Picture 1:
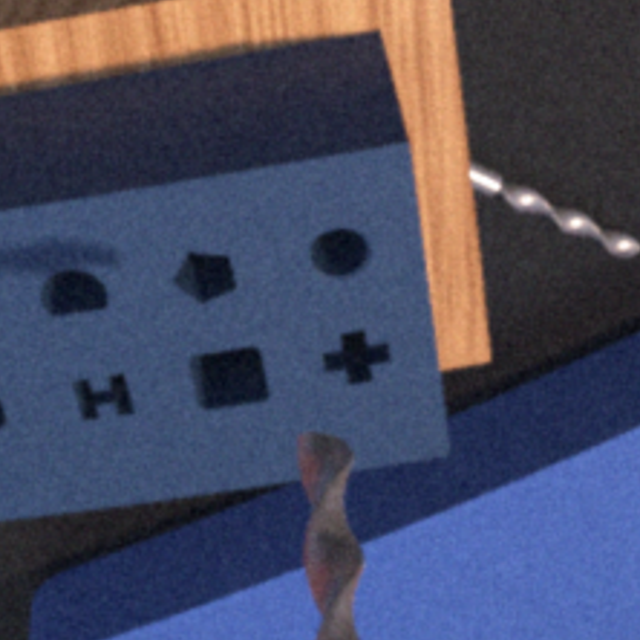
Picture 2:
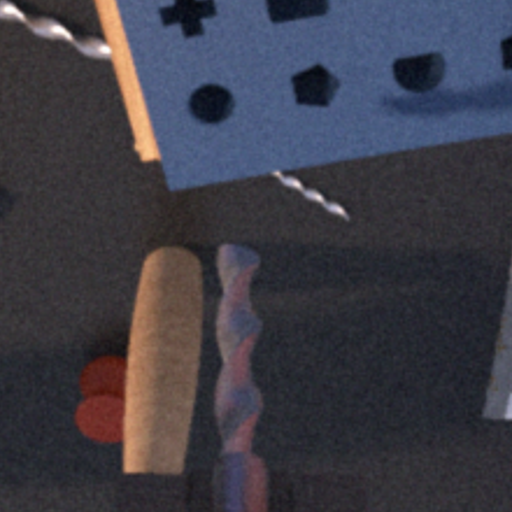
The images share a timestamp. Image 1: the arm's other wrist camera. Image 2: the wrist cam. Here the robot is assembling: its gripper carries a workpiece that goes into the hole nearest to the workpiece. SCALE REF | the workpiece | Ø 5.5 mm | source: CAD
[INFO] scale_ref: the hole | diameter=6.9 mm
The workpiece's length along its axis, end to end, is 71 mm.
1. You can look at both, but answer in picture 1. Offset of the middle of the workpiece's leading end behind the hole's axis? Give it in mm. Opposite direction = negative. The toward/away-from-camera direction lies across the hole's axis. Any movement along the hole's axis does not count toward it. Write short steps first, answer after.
Picture 1: leading end at [324, 443], hole at [339, 254]
Picture 2: leading end at [239, 253], hole at [212, 105]
Let g be the gap along the axis, d the offset away from picture 1's camera, and s the offset to the right in picture 1
s ≈ -4.2 mm
In picture 1 it looks 18.0 mm out along the axis: 0.58 g + 0.81 d + 0.02 s = 18.0
In picture 2 it looks 18.8 mm out along the axis: 0.47 g - 0.85 d + 0.23 s = 18.8
Solving: g = 35.9 mm, d = -3.4 mm
Answer: -3.4

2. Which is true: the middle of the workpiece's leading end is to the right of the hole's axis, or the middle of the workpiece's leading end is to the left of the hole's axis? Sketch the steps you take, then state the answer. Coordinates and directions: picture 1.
Leading end at [324, 443], hole at [339, 254]
Gap along the axis ≈ 35.8 mm
Pushed straight in, it lands at [300, 236]
Its miss has a component of 35.8 px to the left
Scale that way ≈ 8.55 px/mm
Offset = 35.8 / 8.55 = 4.2 mm
Answer: Left
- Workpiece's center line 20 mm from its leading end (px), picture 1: [337, 594]
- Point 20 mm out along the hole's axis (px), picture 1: [355, 362]
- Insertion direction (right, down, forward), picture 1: [0.01, -0.45, 0.90]
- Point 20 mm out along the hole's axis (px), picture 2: [206, 173]
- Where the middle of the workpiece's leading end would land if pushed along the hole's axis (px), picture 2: [243, 120]

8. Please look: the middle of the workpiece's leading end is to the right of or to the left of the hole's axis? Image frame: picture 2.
Right

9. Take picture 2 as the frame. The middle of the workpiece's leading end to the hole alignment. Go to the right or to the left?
Left
